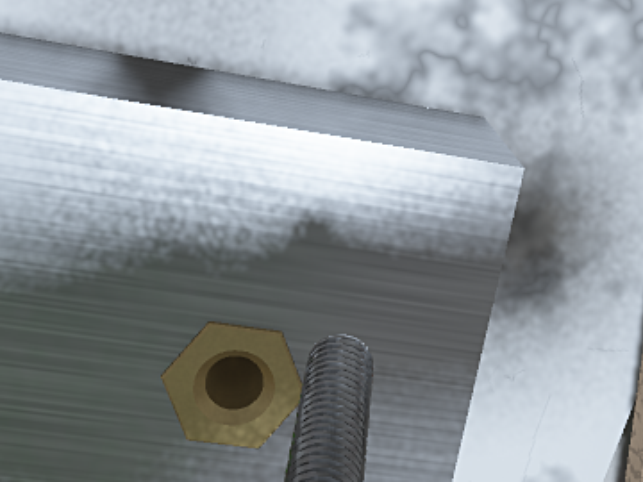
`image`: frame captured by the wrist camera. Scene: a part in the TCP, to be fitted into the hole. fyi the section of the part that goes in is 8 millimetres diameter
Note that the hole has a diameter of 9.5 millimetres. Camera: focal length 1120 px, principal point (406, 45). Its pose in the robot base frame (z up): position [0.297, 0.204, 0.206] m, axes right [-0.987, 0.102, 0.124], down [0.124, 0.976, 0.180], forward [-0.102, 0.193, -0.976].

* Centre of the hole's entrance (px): (234, 388)
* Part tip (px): (340, 362)
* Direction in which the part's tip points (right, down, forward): [0.02, -0.30, 0.96]
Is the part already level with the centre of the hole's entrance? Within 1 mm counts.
No
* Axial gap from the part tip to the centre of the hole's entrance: 48 mm
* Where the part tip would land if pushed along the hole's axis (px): (320, 226)
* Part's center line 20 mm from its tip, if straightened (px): (353, 452)
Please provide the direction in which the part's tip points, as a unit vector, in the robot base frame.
[-0.16, -0.10, -0.98]
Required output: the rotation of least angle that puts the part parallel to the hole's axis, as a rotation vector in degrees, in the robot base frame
[6, -9, 0]
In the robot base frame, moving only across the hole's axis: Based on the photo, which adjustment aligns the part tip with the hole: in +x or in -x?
+x
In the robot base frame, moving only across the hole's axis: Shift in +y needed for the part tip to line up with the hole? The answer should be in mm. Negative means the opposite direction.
25
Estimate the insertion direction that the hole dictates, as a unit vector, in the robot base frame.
[0.00, 0.00, -1.00]
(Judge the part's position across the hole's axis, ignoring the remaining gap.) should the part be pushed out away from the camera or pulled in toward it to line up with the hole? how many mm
pushed out away from the camera, 27 mm
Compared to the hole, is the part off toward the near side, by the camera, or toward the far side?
Toward the near side, 27 mm.
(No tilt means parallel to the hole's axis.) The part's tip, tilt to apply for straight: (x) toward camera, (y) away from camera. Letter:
y
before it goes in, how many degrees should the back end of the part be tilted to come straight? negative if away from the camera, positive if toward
+7°
